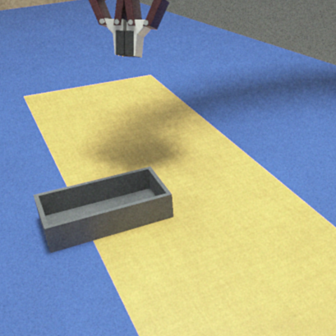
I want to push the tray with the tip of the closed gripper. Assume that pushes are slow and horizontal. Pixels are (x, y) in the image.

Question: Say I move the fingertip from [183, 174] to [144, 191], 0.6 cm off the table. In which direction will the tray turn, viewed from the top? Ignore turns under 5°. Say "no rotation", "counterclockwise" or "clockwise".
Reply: no rotation
